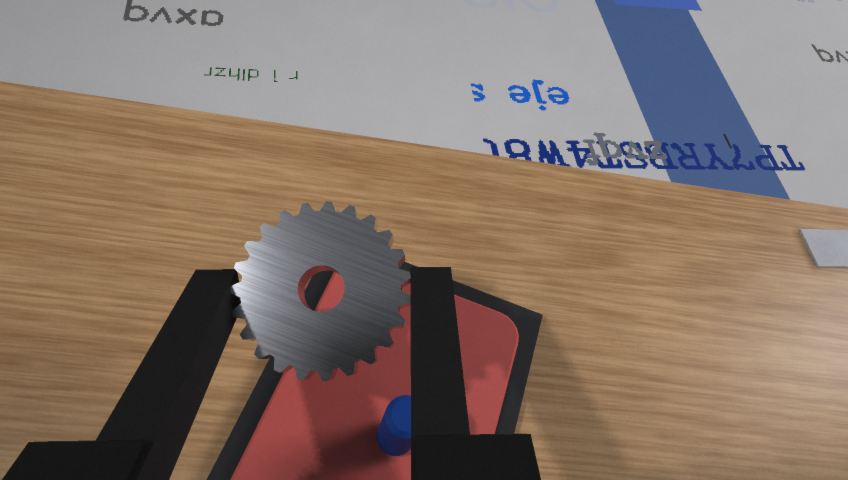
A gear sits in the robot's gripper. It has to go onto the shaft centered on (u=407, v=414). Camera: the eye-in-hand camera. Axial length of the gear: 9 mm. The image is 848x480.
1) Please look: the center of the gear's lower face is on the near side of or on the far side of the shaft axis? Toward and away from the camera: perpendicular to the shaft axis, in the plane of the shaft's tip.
Far side

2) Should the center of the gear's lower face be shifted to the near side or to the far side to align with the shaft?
Near side

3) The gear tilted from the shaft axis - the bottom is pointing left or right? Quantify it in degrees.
4.6° right

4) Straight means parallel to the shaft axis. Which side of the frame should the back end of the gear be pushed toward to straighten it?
Right

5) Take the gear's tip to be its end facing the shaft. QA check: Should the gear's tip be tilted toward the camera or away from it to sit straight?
The tip should be tilted 21.3° toward the camera.

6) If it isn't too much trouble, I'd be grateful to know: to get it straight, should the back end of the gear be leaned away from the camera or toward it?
Away

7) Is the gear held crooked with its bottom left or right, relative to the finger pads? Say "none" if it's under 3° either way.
none

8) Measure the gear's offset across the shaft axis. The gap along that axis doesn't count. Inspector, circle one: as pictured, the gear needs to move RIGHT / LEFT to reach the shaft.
Right

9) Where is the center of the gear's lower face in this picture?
(326, 292)

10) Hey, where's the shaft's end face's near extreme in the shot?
(404, 431)

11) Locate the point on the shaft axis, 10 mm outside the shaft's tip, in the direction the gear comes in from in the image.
(412, 404)

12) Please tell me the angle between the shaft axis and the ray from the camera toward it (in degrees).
16.9

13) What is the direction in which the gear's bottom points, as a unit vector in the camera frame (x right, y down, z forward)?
[-0.02, 0.20, 0.98]

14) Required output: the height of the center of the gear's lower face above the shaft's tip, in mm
12.2

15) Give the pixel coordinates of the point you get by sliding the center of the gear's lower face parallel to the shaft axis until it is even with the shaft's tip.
(325, 310)

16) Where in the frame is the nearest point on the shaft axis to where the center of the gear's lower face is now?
(414, 402)

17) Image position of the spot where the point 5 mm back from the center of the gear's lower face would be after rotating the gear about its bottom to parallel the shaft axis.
(326, 284)
